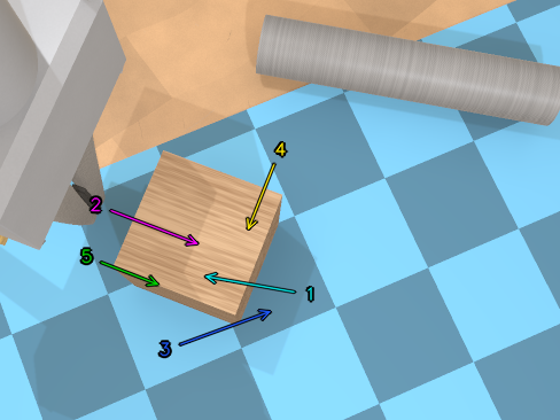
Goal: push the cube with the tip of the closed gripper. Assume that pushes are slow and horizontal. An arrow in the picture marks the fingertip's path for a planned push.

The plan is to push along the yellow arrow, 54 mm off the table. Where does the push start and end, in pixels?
From [274, 164] to [248, 228]

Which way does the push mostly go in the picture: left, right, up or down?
down

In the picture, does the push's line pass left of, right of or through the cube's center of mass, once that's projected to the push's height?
Right of it

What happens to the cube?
It slides, and turns clockwise by about 25° (seen from above).
